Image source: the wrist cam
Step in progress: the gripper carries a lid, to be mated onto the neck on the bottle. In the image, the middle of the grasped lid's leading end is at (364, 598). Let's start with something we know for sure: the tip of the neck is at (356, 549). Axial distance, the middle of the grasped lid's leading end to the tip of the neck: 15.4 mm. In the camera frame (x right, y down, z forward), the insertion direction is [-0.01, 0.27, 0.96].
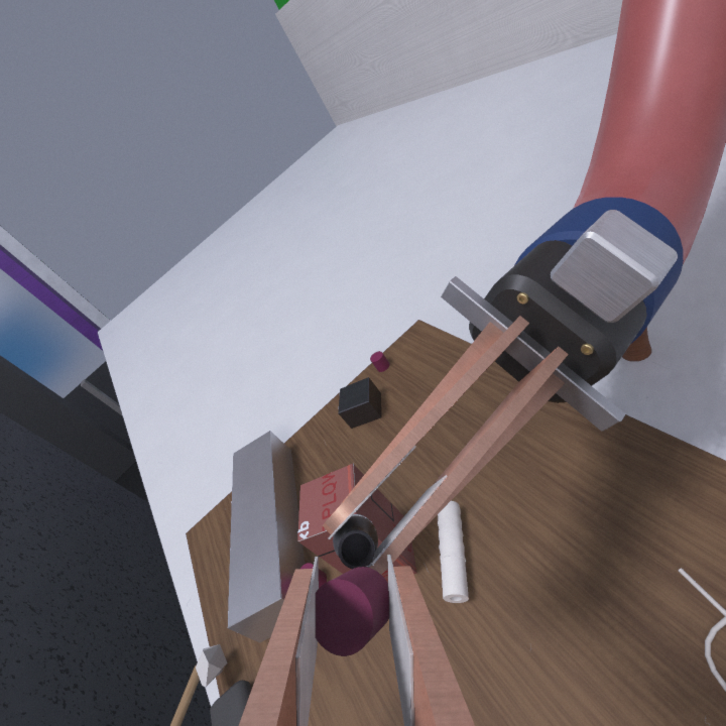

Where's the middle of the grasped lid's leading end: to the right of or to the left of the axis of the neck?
Right
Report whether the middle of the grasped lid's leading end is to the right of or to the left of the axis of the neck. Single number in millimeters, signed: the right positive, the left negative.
2
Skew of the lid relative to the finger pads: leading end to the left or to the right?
Right
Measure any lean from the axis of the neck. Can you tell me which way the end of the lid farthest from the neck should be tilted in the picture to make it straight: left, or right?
Right
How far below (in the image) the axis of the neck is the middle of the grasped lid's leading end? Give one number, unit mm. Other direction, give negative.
10
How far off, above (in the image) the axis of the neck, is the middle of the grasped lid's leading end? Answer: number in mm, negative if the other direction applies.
-10
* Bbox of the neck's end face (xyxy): [337, 529, 374, 569]
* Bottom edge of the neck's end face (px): (356, 569)
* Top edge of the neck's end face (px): (356, 529)
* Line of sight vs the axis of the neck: 7°
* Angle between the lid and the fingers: 25°
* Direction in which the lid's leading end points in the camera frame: [0.34, 0.24, 0.91]
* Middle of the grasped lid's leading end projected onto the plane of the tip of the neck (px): (363, 586)
